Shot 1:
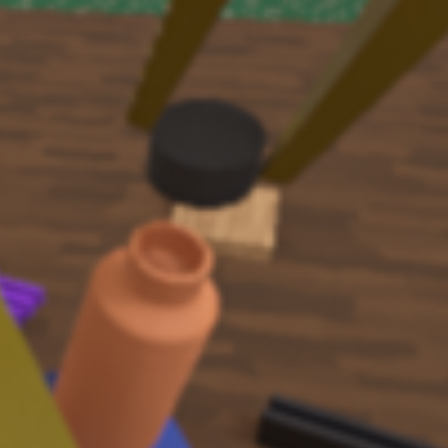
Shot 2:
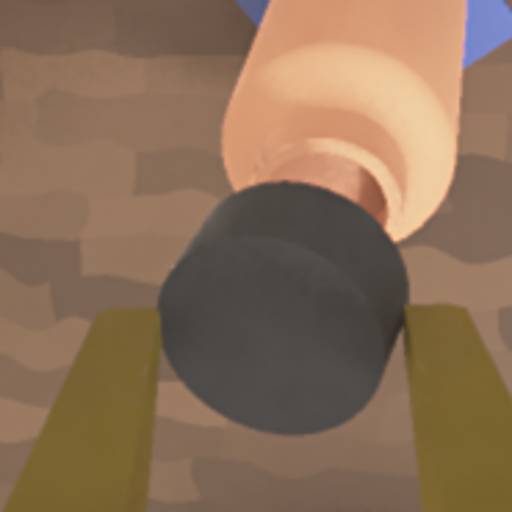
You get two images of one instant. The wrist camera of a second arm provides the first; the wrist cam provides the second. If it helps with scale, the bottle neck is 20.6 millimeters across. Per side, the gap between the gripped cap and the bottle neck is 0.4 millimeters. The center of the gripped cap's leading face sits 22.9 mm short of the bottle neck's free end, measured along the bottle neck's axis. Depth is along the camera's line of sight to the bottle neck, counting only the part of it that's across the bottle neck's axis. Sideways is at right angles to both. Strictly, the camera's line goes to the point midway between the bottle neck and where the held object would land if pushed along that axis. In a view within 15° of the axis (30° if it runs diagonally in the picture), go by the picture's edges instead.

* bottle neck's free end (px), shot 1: (171, 250)
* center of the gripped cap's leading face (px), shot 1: (200, 174)
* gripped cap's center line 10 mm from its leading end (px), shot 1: (206, 141)
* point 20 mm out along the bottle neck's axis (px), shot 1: (194, 193)
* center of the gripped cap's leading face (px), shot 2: (300, 279)
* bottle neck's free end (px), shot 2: (323, 210)
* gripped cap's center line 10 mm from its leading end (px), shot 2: (275, 326)
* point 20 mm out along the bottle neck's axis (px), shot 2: (304, 293)
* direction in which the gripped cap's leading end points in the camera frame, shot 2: [0.28, -0.53, 0.80]
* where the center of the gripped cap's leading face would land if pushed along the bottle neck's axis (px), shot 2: (323, 184)
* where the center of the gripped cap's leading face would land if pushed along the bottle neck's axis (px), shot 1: (174, 240)
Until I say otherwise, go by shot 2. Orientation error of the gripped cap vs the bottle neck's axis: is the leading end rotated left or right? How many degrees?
right, 8 degrees
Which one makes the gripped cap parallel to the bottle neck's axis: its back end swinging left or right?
right
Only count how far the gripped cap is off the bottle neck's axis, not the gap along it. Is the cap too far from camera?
No
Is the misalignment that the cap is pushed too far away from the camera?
No
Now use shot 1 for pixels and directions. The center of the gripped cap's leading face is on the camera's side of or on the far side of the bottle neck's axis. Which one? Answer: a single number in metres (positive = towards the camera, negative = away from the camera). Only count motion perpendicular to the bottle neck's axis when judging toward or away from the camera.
-0.0038
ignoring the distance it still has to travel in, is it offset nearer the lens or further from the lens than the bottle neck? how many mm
further from the lens, 3.8 mm
